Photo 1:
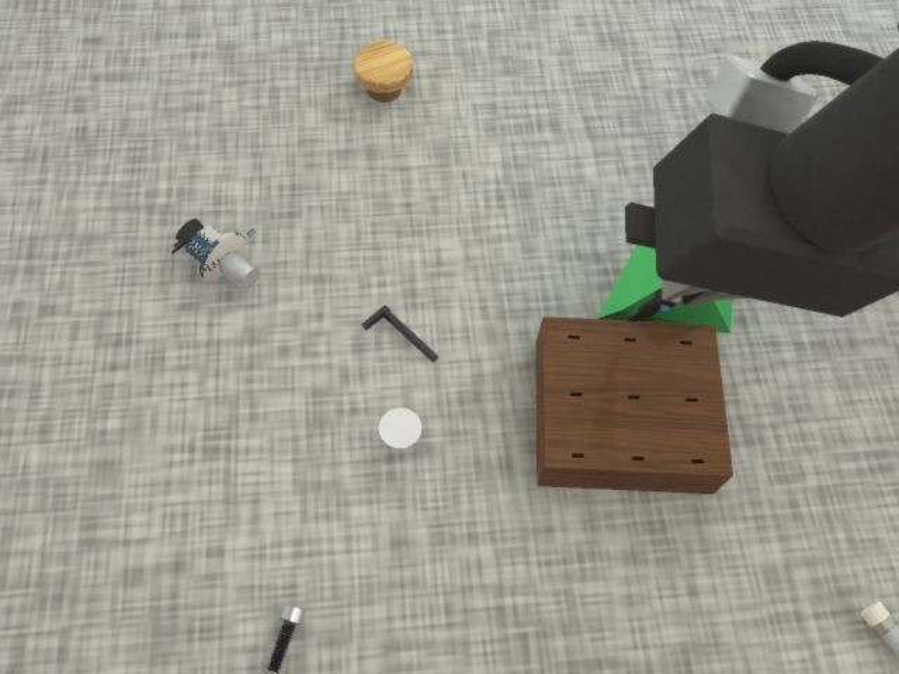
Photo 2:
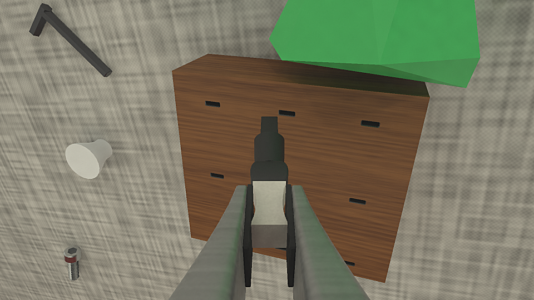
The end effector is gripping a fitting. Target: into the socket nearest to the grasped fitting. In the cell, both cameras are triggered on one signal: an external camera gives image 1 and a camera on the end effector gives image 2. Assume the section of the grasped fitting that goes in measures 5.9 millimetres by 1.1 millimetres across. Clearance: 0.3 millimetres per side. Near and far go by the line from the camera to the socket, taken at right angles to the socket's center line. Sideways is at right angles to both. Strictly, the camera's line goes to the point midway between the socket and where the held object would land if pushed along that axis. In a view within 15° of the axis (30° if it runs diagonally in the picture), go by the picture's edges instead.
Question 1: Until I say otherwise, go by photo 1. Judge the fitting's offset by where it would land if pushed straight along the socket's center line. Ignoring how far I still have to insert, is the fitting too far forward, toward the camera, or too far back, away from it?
It's too far back.
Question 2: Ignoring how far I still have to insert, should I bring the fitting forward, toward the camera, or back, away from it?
I should bring it forward.
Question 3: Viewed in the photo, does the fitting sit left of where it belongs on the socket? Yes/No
Yes
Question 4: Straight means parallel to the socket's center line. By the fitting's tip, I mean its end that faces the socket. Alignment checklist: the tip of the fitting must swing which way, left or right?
right
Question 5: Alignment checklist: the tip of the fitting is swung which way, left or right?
left
